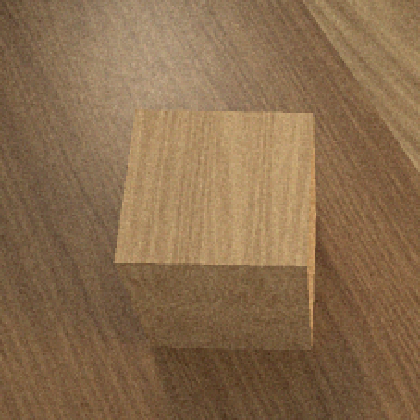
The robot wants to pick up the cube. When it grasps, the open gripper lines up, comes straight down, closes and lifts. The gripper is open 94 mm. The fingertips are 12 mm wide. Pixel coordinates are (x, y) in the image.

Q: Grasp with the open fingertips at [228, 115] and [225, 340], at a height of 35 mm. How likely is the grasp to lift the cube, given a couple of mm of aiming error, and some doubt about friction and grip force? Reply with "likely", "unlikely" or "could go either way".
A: likely
